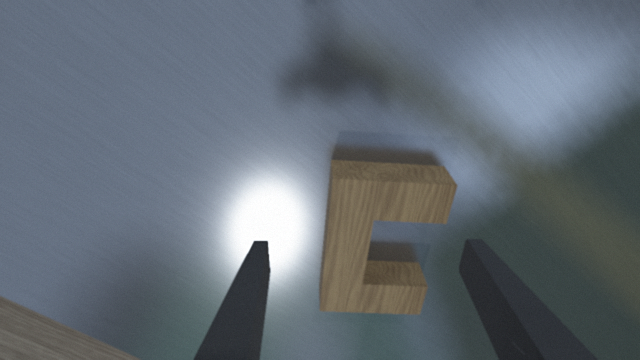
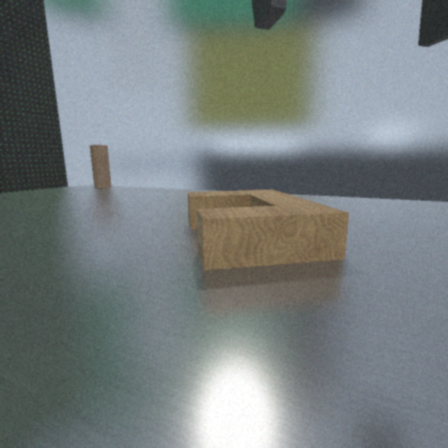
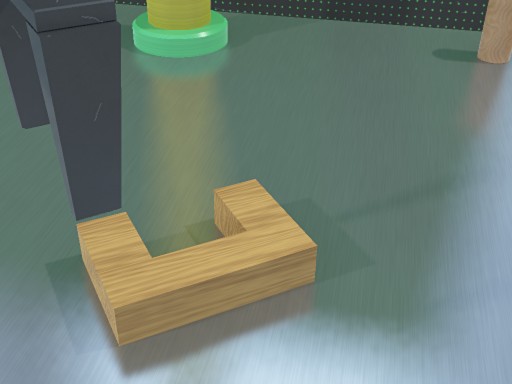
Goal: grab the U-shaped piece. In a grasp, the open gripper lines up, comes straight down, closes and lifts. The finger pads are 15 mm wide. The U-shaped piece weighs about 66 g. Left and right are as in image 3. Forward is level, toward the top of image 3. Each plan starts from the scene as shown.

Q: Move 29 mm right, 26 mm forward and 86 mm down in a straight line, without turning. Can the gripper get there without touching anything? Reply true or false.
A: false

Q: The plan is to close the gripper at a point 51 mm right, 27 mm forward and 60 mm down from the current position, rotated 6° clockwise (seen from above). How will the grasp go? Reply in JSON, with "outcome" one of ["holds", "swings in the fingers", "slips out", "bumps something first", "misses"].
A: {"outcome": "misses"}

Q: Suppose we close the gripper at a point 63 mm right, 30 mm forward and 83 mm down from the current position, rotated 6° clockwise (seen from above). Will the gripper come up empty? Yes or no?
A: No

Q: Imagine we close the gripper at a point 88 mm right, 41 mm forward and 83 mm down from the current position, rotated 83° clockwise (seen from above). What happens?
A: A finger hits the U-shaped piece on the way in.

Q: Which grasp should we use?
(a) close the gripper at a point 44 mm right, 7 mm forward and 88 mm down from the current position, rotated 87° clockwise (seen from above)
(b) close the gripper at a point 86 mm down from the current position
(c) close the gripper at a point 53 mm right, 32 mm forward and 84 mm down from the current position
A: (c)
